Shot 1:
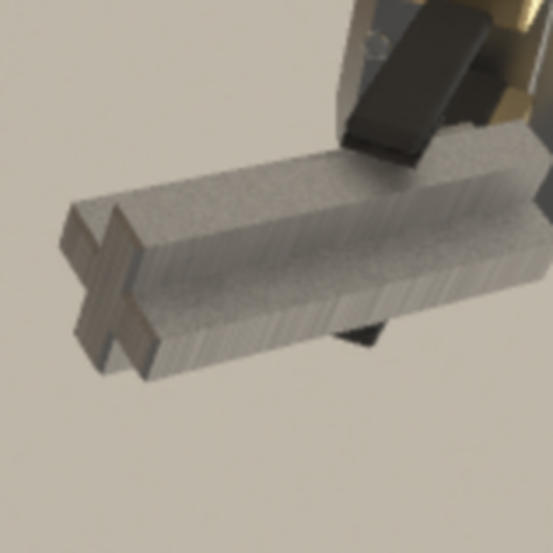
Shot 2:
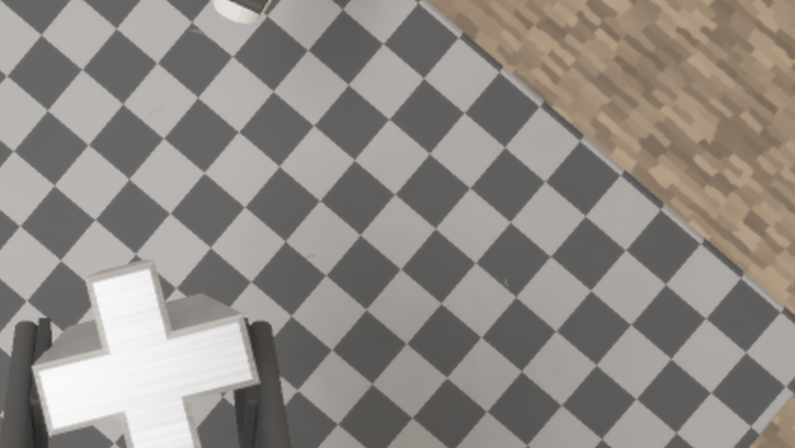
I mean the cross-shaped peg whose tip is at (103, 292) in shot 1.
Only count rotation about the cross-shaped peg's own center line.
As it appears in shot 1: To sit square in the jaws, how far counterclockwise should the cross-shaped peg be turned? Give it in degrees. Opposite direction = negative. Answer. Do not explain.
14

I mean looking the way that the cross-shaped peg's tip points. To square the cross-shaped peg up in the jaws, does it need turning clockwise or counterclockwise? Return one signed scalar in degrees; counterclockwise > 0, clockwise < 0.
-14

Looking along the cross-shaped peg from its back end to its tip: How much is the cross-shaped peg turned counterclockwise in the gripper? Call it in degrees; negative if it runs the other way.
14

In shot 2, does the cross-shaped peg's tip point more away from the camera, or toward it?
away
